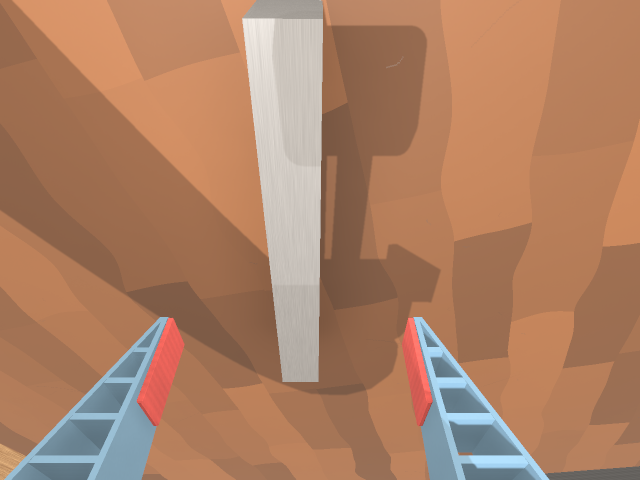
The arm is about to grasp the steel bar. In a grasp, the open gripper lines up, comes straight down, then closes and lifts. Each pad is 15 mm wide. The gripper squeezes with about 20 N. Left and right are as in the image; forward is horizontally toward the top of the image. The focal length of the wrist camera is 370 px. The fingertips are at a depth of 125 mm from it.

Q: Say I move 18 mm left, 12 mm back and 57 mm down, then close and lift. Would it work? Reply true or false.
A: true

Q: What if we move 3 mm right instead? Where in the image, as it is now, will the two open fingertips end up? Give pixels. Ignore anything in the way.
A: (188, 331) and (413, 330)

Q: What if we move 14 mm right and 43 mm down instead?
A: (242, 246) and (421, 246)

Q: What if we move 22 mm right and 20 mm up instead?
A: (233, 388) and (490, 388)

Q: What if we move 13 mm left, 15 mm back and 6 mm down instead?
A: (158, 341) and (361, 341)
